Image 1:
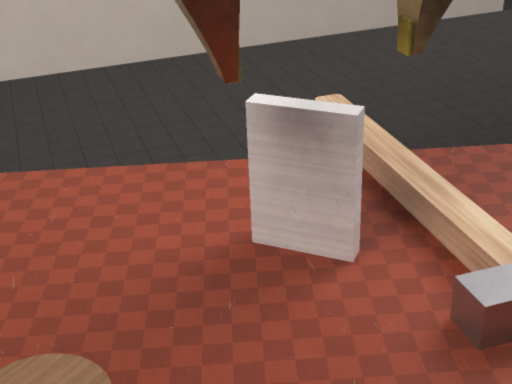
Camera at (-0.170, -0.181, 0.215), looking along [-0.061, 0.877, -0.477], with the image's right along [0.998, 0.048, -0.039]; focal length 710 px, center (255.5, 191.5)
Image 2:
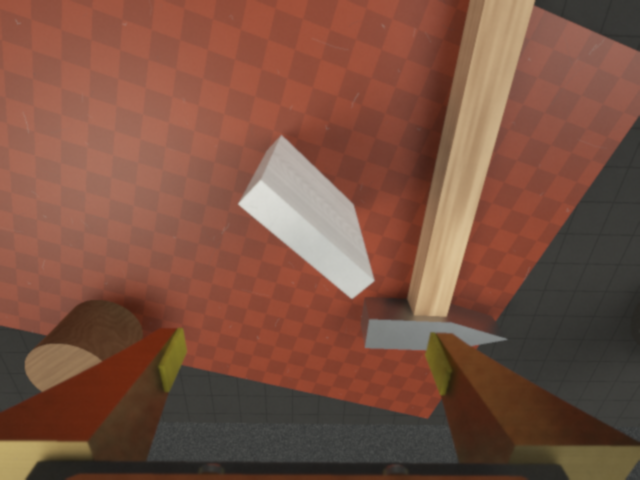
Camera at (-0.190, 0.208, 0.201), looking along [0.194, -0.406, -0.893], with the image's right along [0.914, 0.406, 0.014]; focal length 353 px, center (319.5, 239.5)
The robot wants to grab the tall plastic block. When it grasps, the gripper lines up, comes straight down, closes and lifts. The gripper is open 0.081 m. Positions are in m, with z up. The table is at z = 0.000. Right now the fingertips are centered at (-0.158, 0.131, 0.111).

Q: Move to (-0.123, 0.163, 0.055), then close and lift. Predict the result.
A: A finger hits the tall plastic block on the way in.

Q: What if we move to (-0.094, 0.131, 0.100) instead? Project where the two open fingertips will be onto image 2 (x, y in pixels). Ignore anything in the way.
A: (356, 369) and (556, 371)

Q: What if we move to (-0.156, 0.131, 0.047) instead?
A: (232, 250) and (395, 254)
